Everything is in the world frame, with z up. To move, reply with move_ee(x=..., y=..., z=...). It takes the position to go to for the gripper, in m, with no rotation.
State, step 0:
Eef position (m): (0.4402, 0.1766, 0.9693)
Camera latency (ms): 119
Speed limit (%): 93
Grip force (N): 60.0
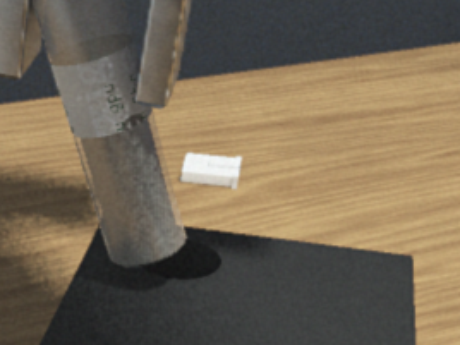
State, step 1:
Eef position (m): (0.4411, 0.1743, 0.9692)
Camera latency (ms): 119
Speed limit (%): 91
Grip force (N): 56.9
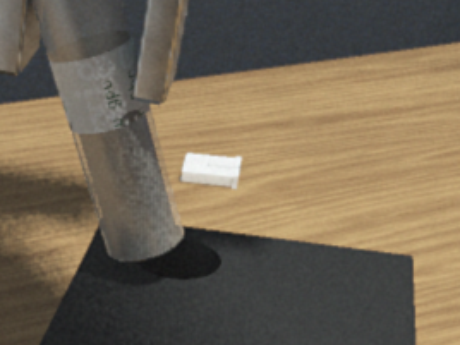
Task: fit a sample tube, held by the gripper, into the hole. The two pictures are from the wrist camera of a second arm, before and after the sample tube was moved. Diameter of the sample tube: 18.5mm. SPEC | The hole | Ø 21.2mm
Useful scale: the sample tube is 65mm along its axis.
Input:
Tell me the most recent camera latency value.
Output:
119 ms
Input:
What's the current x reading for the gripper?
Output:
0.4411
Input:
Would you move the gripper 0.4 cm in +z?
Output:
move_ee(x=0.4411, y=0.1743, z=0.9732)
